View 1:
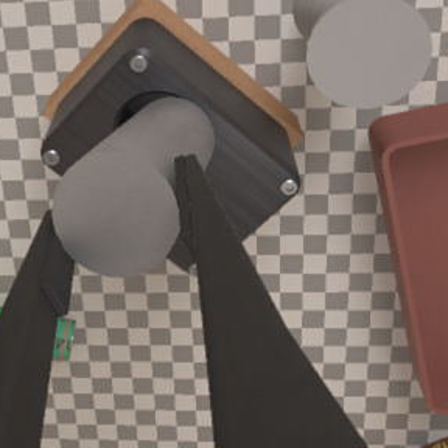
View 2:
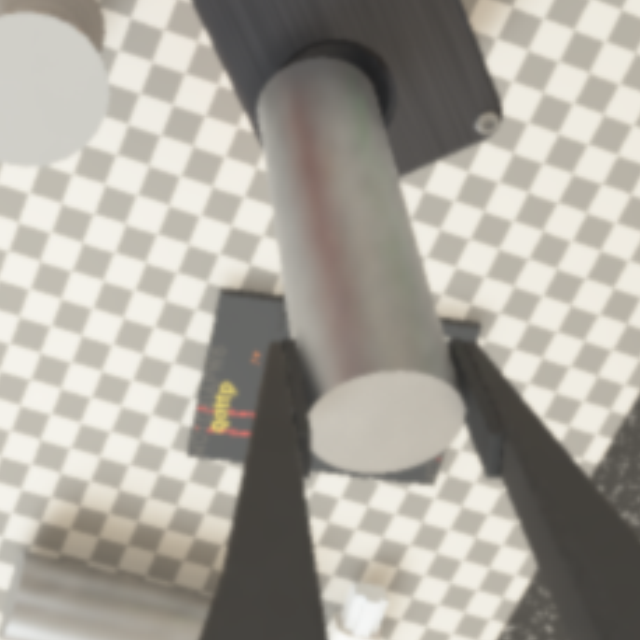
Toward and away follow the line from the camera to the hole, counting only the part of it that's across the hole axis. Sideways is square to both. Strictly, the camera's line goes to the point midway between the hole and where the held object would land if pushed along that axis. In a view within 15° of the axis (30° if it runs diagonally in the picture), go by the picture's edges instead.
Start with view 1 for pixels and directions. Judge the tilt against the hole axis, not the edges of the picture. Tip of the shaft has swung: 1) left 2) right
2

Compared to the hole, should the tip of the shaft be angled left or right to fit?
Left.

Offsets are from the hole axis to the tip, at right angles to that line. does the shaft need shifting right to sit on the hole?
no

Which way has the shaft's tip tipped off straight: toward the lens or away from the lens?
Away from the lens, by 15.4°.

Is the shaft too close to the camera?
Yes.
